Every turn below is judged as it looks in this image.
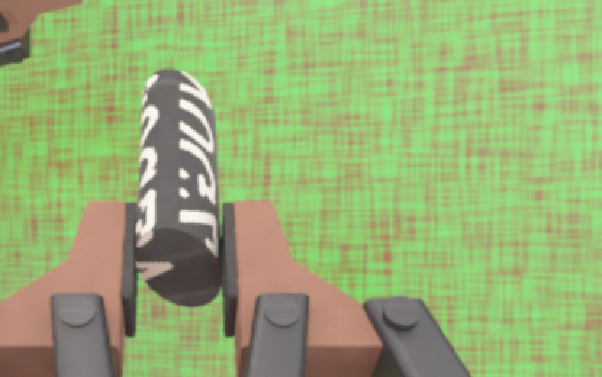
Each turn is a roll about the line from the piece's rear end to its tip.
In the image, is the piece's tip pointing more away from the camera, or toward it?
Away
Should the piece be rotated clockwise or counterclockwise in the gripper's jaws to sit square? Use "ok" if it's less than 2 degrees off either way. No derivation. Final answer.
Clockwise
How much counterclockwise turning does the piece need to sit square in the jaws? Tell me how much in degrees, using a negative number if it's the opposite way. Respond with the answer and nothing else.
-18
